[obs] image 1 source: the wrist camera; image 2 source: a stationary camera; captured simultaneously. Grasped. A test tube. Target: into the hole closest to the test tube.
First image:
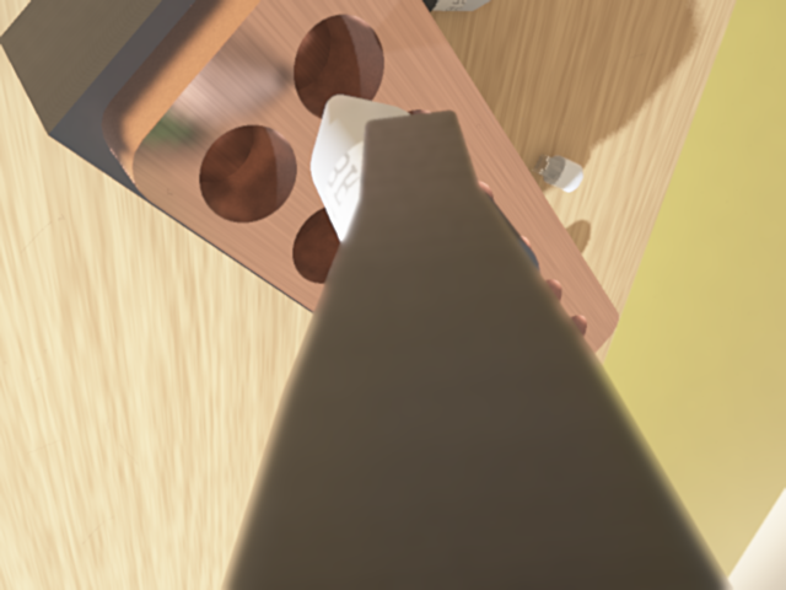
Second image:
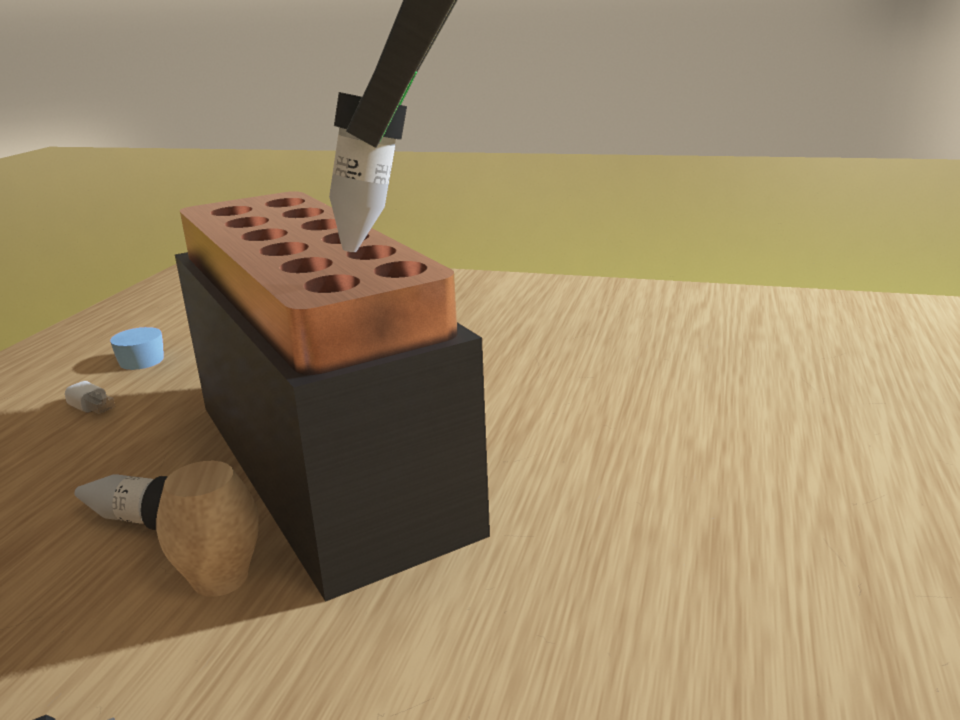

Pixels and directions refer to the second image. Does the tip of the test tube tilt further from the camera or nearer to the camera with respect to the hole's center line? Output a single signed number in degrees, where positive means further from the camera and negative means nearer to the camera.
-6

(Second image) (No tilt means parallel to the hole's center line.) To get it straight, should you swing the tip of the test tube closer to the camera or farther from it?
farther

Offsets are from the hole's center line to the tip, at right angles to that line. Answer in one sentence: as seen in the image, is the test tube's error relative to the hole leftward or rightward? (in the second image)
Its error is rightward.

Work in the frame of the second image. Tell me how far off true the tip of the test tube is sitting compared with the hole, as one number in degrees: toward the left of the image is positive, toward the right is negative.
15°

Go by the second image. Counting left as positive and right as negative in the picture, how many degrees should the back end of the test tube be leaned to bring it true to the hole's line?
15°

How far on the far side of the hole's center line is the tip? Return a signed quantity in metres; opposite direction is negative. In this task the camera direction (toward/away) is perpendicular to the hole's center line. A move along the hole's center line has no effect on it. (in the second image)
0.0006
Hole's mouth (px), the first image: (340, 70)
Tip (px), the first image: (338, 107)
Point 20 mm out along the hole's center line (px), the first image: (388, 93)
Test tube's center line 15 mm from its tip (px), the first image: (361, 145)
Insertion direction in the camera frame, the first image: [-0.54, -0.49, 0.69]
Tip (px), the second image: (349, 250)
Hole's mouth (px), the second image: (332, 283)
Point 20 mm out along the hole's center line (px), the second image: (326, 236)
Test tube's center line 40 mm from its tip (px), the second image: (364, 151)
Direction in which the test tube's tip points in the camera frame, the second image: [-0.20, 0.94, 0.27]
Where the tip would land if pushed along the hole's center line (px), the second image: (352, 281)
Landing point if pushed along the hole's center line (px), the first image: (310, 91)

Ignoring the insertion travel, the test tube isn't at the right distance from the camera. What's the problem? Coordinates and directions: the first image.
It's too close to the camera.

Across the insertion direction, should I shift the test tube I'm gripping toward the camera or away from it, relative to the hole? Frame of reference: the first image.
I should shift it away from the camera.
